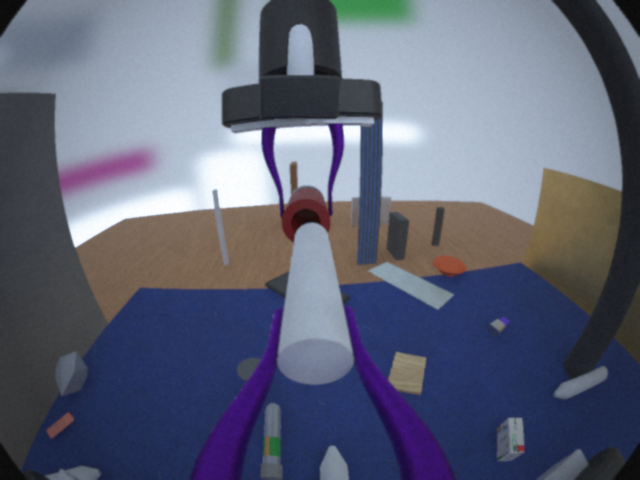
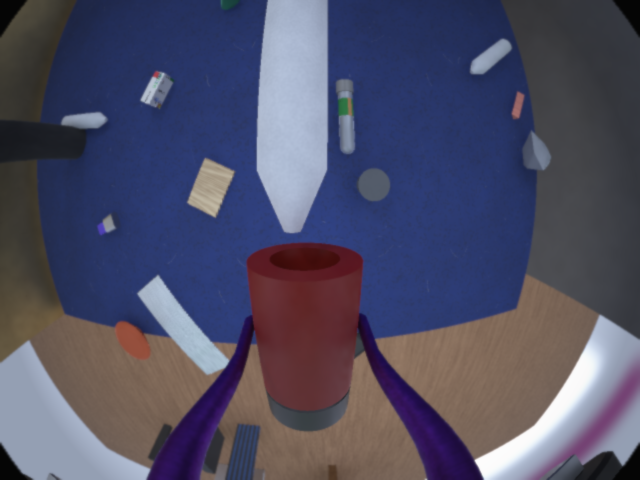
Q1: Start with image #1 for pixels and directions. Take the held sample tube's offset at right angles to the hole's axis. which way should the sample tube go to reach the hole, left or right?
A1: left

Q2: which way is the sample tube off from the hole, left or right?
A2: right

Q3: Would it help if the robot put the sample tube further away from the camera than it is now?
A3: No
